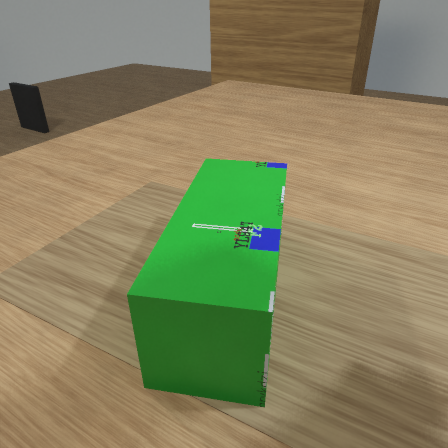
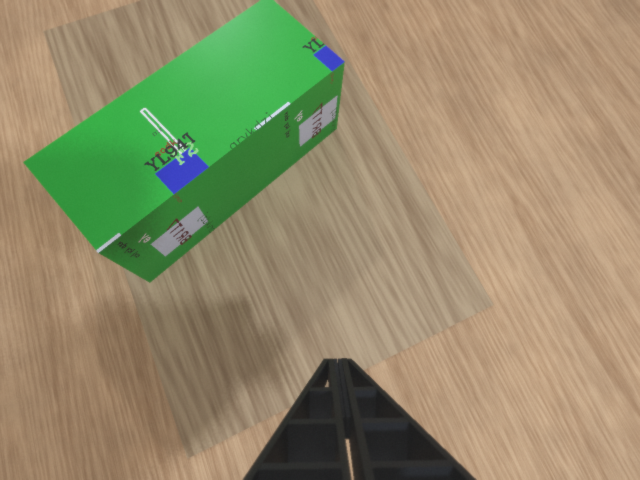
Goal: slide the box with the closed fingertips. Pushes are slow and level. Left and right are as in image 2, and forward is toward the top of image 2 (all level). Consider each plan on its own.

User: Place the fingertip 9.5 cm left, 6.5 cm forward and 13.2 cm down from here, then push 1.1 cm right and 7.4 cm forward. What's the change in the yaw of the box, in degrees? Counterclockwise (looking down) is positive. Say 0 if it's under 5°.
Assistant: -15

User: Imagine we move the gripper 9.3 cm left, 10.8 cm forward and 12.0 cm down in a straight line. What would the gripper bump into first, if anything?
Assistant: The box

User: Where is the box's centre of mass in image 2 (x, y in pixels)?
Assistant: (207, 142)

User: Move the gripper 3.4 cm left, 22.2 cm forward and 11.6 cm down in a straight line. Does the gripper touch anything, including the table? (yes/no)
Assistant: yes

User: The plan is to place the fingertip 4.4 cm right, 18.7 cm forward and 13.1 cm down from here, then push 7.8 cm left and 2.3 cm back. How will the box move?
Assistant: It slides, and turns counterclockwise by about 10° (seen from above).

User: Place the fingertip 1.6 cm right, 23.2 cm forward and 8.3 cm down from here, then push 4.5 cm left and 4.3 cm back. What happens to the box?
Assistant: It slides along with almost no turn.
